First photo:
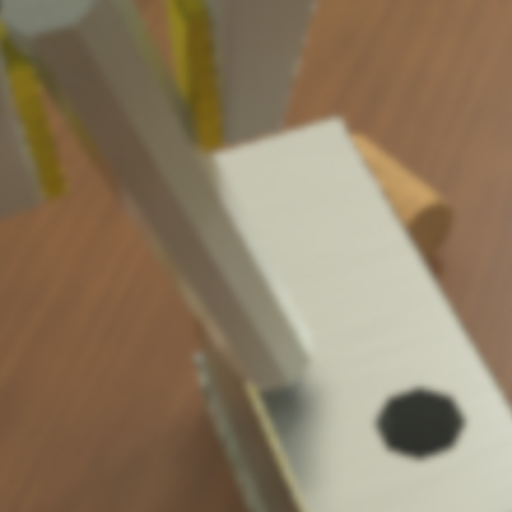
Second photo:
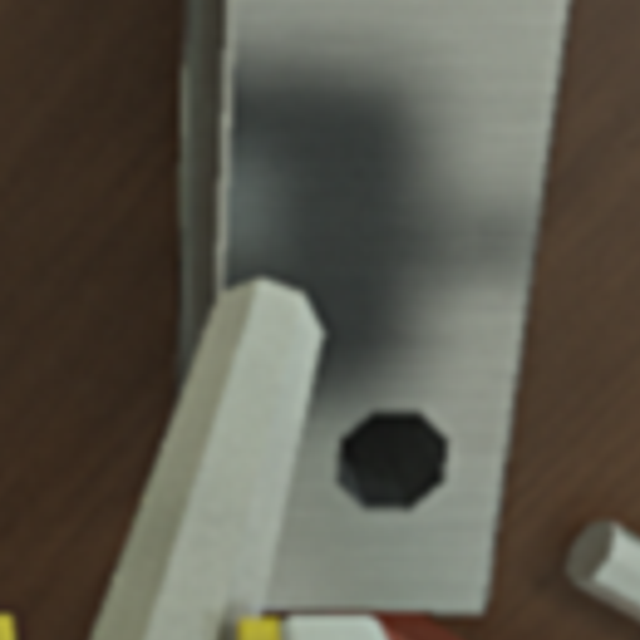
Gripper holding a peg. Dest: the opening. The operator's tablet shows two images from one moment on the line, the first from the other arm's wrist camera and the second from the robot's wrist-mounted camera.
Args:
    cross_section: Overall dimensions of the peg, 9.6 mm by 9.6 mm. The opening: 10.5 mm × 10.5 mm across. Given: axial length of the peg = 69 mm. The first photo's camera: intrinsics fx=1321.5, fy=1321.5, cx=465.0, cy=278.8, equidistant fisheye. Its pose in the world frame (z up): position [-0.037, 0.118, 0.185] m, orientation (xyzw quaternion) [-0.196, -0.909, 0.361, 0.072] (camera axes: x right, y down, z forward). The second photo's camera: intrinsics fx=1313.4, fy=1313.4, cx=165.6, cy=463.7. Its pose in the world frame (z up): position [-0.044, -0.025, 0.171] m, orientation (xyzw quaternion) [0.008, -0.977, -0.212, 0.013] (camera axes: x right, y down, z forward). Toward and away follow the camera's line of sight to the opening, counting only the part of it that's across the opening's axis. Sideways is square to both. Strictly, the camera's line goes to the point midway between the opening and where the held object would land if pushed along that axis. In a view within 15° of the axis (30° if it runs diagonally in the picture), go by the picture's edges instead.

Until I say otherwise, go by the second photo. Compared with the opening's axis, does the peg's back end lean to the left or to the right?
left
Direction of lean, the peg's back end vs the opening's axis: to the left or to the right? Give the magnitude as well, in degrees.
left, 16°
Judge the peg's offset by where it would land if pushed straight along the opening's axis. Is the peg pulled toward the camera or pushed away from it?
pulled
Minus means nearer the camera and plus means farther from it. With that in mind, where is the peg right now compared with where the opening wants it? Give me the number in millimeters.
-18 mm
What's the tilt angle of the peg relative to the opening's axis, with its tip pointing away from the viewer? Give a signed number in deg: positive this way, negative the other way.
-5
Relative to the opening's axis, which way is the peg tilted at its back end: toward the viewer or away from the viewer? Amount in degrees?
away, 5°
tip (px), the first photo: [273, 353]
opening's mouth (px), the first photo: [420, 422]
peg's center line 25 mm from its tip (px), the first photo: [212, 254]
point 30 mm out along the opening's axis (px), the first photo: [409, 249]
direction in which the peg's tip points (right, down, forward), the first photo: [0.14, 0.47, 0.87]
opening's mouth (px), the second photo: [392, 461]
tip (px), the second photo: [263, 331]
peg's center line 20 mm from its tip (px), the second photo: [226, 457]
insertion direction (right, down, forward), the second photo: [-0.02, -0.41, 0.91]
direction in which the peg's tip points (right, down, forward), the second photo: [0.20, -0.56, 0.81]
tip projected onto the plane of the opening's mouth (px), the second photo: [259, 316]
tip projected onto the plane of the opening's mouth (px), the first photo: [277, 374]
